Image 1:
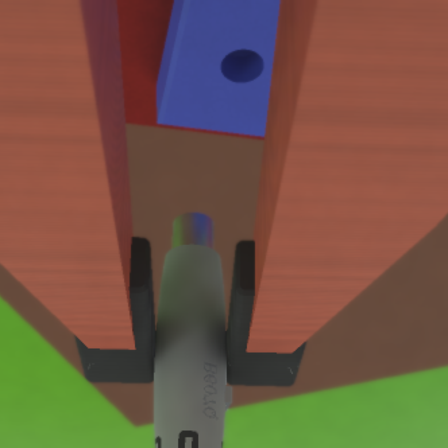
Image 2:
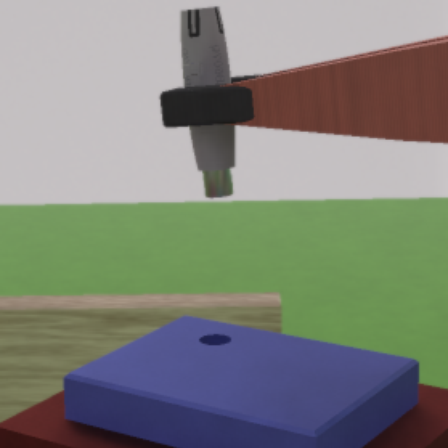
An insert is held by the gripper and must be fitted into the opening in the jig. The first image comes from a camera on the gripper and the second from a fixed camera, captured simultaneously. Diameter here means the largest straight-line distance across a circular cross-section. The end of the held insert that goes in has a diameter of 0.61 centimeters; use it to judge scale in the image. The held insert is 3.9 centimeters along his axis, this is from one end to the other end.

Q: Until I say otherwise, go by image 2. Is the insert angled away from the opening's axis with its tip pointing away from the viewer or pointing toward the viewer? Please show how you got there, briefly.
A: If it were straight, the insert would be seen about 77° from end-on
It's seen about 82° from end-on
Its tail end leans 82 - 77 = 5° away from the viewer, so its tip points toward the viewer
So: toward
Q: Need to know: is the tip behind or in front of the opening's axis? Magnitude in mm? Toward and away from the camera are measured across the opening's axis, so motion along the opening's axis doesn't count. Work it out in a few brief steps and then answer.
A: Image 2: tip at (219,195), opening at (215,339)
Image 1: tip at (193,223), opening at (242,66)
Let g be the gap along the axis, d the offset away from image 2's camera, and s the offset to the right in image 2
s ≈ 1.5 mm
In image 2 it looks 30.6 mm out along the axis: 0.94 g + 0.34 d = 30.6
In image 1 it looks -8.7 mm across the axis (right is positive): -0.96 d - 0.28 s = -8.7
Solving: g = 29.4 mm, d = 8.6 mm
So: behind, 8.6 mm
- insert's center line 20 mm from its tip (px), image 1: (190,348)
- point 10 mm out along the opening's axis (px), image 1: (245,113)
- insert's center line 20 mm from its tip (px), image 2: (209,101)
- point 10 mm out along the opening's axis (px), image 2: (214,294)
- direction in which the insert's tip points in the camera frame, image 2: [0.11, 0.98, 0.19]
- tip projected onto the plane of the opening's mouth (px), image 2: (221,326)
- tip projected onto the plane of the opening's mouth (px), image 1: (188,76)
